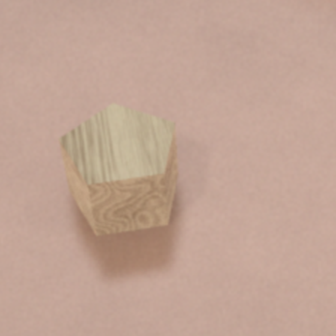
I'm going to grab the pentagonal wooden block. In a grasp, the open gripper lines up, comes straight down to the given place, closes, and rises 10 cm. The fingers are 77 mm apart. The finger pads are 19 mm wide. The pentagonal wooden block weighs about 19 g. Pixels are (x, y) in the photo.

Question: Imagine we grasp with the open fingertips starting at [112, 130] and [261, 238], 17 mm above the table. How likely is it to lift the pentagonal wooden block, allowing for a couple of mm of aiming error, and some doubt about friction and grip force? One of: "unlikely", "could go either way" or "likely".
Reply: could go either way
